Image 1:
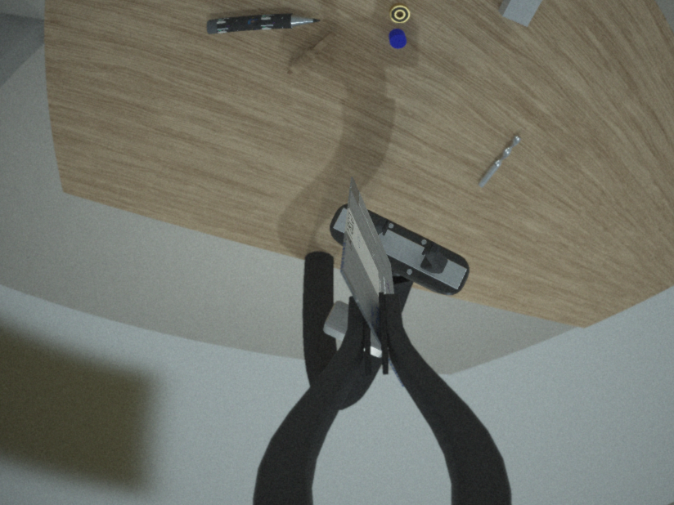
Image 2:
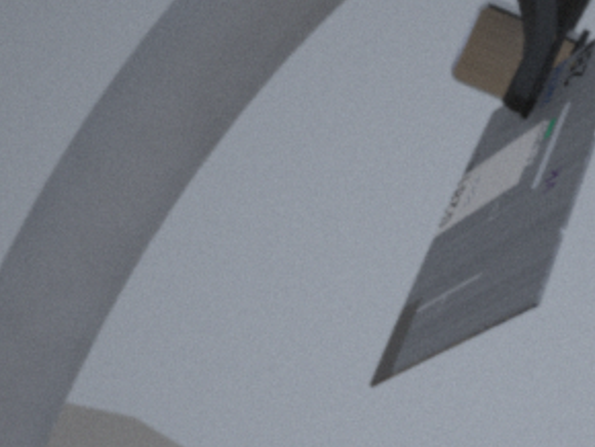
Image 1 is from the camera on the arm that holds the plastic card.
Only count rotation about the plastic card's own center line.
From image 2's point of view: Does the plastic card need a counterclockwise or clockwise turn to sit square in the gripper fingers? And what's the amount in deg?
counterclockwise, 20°

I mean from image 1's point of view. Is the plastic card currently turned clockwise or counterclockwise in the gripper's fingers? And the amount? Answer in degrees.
counterclockwise, 20°

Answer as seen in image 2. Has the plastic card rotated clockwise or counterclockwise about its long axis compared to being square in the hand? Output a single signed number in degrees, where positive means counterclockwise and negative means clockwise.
-20

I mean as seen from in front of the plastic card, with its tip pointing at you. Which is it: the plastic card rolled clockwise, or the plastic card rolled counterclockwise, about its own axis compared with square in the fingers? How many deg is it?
clockwise, 20°

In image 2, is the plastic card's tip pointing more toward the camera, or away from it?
toward
